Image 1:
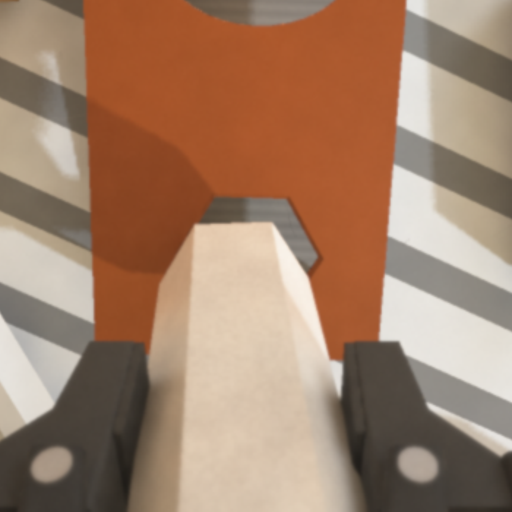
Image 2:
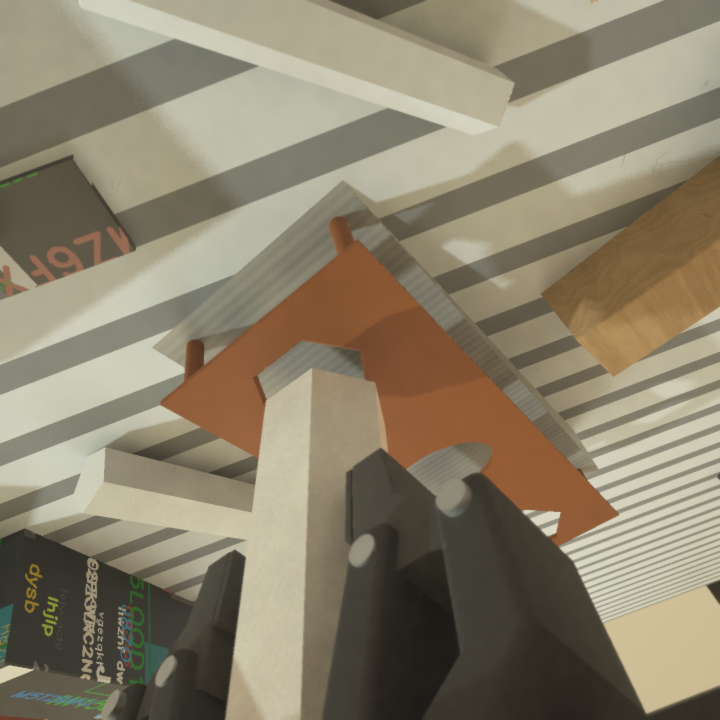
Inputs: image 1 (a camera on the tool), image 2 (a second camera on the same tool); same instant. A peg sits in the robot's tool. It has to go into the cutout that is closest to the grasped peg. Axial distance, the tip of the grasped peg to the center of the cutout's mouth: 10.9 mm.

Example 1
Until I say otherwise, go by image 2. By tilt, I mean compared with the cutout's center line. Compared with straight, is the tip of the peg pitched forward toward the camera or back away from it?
The tip is pitched back away from the camera.
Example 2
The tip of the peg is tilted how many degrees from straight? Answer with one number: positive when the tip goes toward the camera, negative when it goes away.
-3°
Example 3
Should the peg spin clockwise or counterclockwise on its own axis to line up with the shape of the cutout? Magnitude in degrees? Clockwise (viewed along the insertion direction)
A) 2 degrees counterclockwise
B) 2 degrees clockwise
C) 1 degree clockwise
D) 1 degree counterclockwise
B
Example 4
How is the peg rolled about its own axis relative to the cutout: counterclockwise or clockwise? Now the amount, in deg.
counterclockwise, 2 degrees
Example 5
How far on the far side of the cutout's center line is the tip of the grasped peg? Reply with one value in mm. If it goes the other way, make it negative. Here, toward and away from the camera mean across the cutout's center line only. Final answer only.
-1.8
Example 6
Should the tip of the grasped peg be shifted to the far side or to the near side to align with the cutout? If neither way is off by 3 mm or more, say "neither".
neither
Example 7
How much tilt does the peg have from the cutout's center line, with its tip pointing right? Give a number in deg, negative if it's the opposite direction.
8
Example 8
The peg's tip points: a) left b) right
b
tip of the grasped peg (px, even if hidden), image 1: (234, 278)
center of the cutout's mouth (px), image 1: (248, 256)
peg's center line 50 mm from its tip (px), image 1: (245, 470)
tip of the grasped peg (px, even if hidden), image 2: (327, 410)
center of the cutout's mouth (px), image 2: (314, 386)
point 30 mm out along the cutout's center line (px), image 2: (332, 480)
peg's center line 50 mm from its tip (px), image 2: (326, 618)
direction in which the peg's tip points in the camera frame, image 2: [-0.03, -0.64, 0.77]
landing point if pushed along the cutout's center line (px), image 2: (320, 380)
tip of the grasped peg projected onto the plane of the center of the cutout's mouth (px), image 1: (237, 258)
